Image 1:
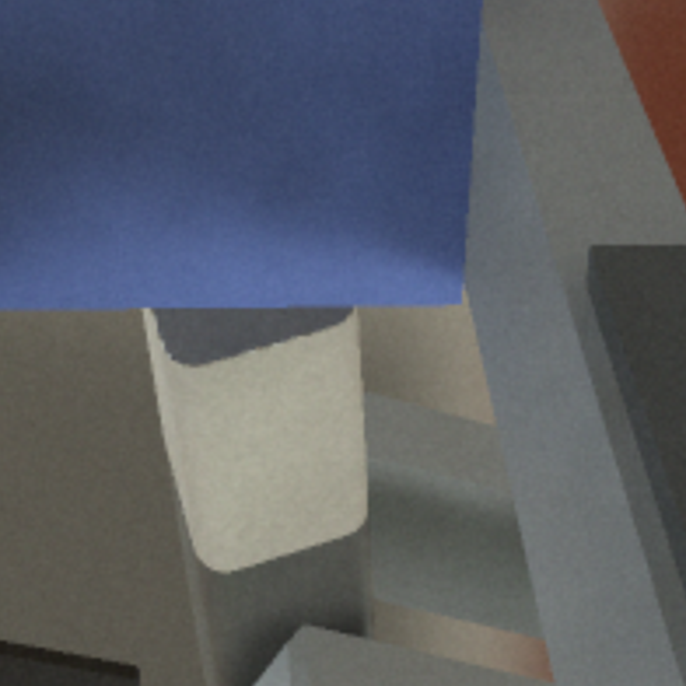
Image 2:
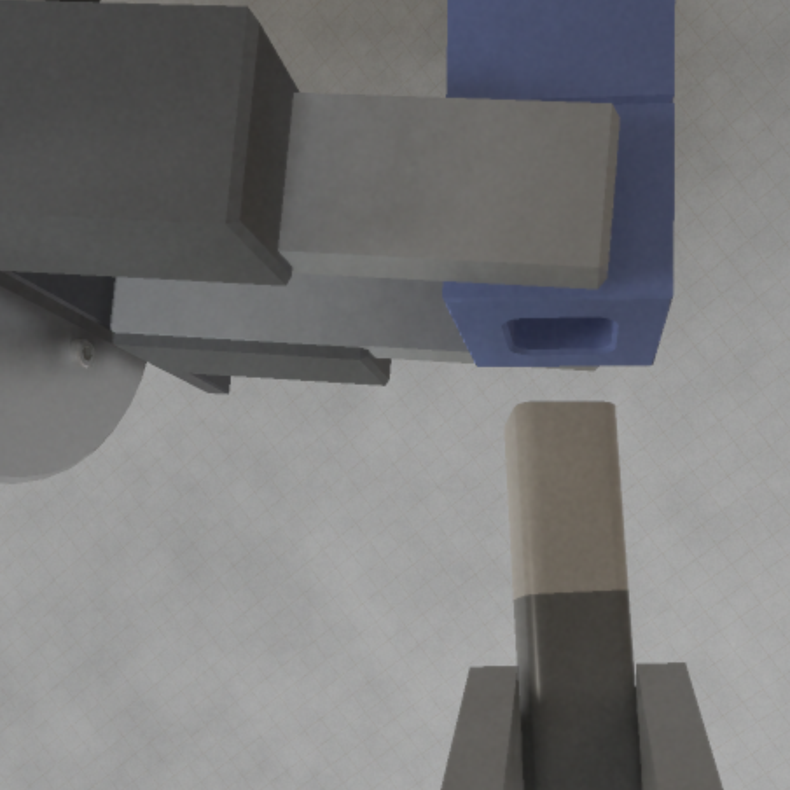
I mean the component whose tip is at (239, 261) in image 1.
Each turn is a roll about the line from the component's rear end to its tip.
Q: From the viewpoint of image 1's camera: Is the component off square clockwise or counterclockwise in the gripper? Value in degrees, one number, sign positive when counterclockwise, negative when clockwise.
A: 13.8
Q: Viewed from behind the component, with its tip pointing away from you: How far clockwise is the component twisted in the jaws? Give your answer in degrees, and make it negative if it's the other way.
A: 13.8
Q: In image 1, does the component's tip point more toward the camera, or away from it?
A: Toward
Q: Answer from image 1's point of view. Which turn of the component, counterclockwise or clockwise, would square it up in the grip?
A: Clockwise
